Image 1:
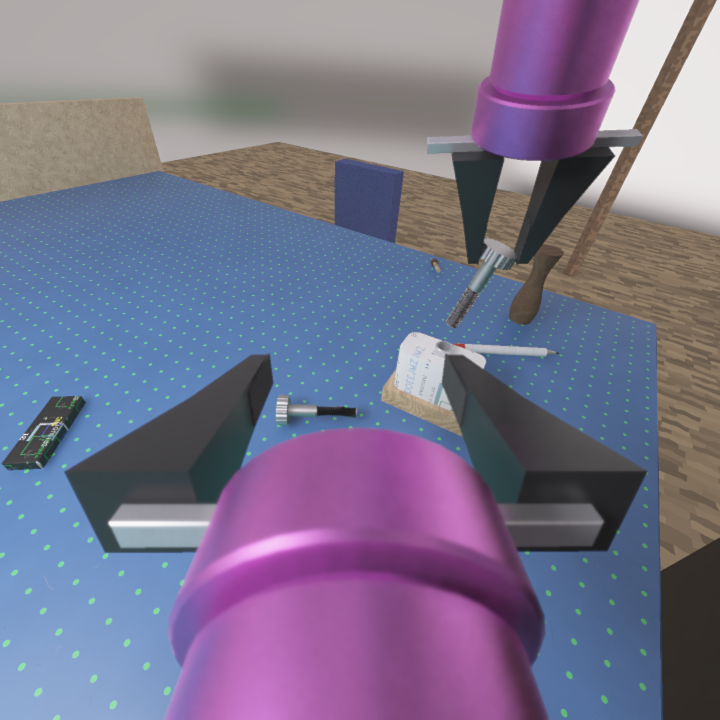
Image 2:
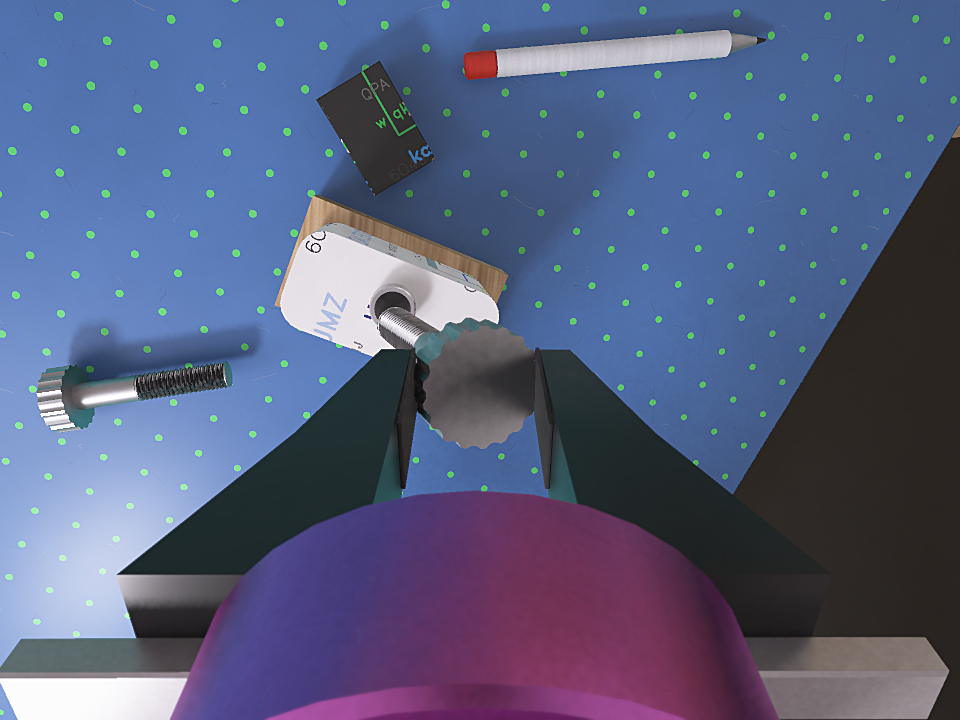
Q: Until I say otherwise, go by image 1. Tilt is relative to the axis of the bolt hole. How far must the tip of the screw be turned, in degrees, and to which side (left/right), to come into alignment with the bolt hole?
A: 15 degrees, right
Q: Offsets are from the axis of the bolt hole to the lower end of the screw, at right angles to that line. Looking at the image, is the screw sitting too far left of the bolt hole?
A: No
